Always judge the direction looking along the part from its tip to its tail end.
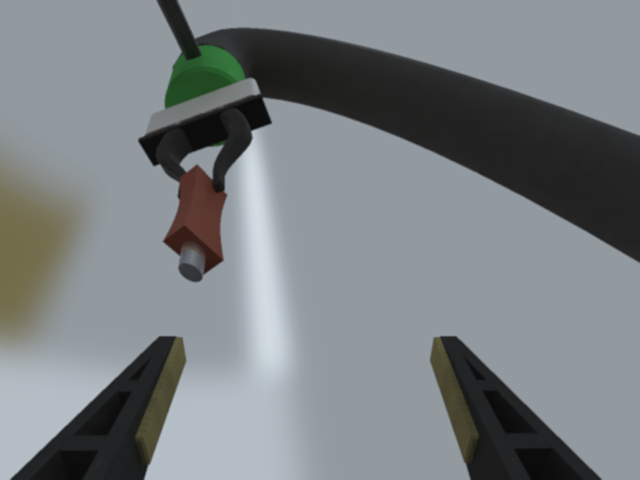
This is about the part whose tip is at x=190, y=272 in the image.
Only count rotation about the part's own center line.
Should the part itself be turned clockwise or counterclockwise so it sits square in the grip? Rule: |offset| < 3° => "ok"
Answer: clockwise
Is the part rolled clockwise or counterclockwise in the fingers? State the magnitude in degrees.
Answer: 18° counterclockwise
